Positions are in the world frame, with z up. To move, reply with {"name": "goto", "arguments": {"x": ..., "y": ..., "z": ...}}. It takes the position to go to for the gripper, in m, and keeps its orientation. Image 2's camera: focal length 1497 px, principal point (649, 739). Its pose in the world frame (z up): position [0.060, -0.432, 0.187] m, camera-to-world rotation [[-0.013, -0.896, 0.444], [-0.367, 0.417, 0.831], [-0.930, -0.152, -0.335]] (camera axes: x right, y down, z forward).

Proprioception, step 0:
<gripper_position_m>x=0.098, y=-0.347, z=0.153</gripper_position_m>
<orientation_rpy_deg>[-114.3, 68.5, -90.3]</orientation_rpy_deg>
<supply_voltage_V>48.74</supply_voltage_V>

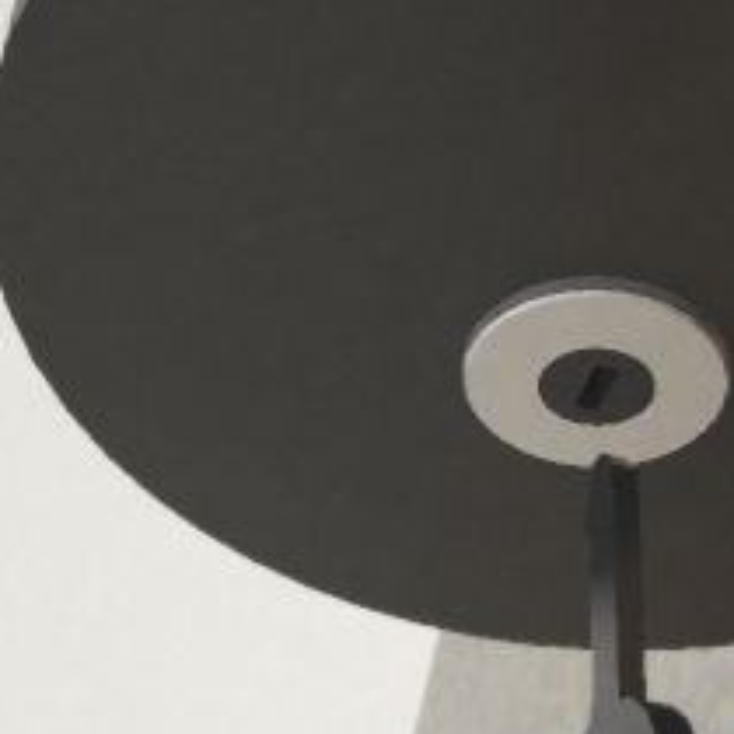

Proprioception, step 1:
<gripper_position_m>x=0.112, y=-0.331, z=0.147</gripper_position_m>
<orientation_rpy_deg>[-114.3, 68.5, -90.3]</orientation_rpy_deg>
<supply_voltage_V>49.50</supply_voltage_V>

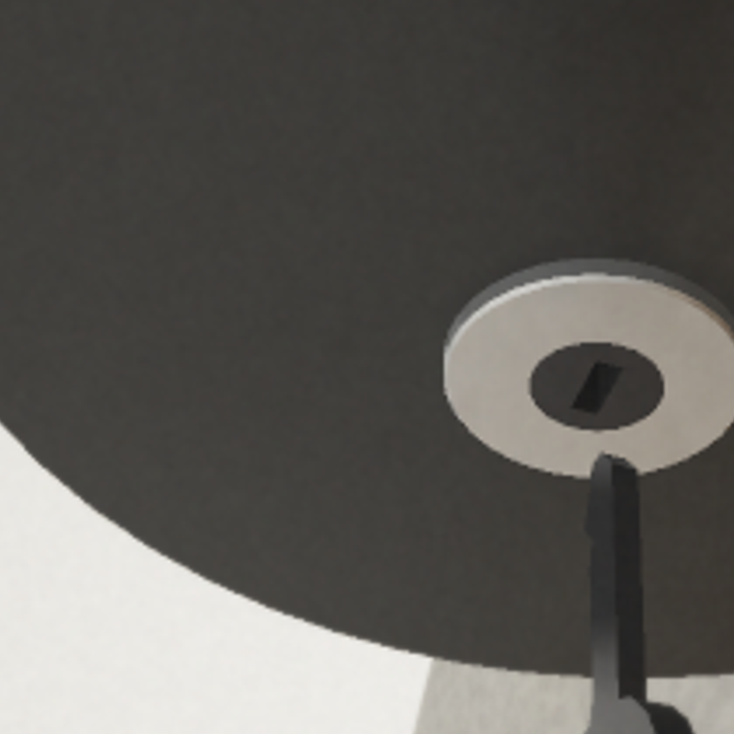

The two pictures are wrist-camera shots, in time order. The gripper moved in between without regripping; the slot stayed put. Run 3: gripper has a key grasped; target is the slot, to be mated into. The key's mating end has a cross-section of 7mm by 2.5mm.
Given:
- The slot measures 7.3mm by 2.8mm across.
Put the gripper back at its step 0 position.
{"name": "goto", "arguments": {"x": 0.098, "y": -0.347, "z": 0.153}}
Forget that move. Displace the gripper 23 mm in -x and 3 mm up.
{"name": "goto", "arguments": {"x": 0.089, "y": -0.331, "z": 0.150}}
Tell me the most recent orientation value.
[-114.3, 68.5, -90.3]
